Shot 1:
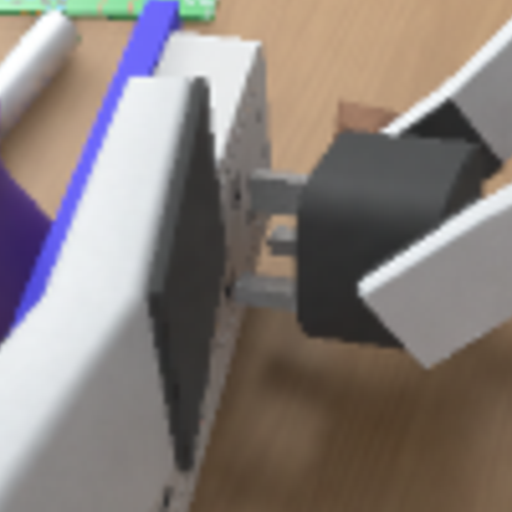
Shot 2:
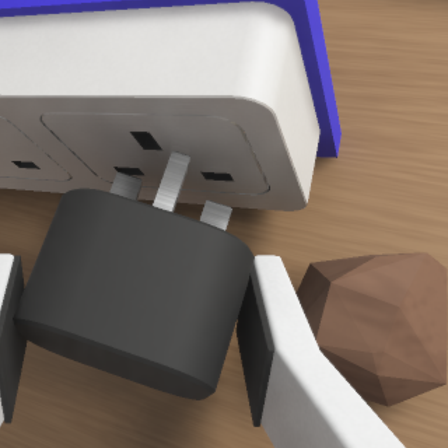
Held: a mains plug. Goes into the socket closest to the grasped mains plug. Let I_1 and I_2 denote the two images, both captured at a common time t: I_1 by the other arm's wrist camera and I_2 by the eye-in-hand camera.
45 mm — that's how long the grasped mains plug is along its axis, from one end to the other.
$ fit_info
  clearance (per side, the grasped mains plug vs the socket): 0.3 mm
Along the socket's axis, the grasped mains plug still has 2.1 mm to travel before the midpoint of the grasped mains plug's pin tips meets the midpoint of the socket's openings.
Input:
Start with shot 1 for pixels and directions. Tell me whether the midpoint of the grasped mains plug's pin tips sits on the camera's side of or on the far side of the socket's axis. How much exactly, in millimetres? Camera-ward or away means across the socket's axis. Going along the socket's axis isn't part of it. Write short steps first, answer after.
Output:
Shot 1: tip at (253,222), socket at (238,217)
Shot 2: tip at (177,175), socket at (158,156)
Let g be the gap along the axis, d the offset away from shot 1's camera, and s the offset downward in shot 1
s ≈ 0.6 mm
In shot 1 it looks 3.2 mm out along the axis: 0.98 g + 0.19 d = 3.2
In shot 2 it looks 5.1 mm across the axis (right is positive): 0.9 d - 0.43 s = 5.1
Solving: g = 2.1 mm, d = 6.0 mm
=> far side, 6.0 mm

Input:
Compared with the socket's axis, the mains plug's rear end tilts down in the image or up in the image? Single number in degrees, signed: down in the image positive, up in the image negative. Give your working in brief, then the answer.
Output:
Tip at (253,222)
30 mm back along its center line: (393,239)
If it were straight, that would be at (395,241)
The difference has a component of 1.8 px up in the image
At about 4.9 px/mm, that's 1.8 / 4.9 = 0.4 mm
Its rear end leans asin(0.4 / 30) = 1° that way, so its tip points down in the image
=> -1

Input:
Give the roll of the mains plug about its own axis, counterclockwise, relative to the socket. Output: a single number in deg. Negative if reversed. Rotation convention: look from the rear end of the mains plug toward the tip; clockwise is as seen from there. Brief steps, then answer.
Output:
Across its tip, its midline runs from (251,172) to (255,271)
Matched to the socket, that would run from (244,184) to (261,258)
So it's rolled about 22° clockwise
=> -22

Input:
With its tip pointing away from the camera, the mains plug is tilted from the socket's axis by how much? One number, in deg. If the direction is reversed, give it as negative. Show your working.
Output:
If it were straight, the mains plug would be seen about 79° from end-on
It's seen about 72° from end-on
Its rear end leans 79 - 72 = 7° towards the camera, so its tip points away from the camera
=> +7
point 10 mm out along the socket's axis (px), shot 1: (286,224)
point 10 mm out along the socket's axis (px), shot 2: (148,198)
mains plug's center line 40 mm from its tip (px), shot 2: (118,343)
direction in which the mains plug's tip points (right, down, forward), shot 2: [0.33, -0.91, 0.27]
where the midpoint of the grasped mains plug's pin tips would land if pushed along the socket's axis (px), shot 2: (179,166)
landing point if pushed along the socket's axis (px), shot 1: (243,220)
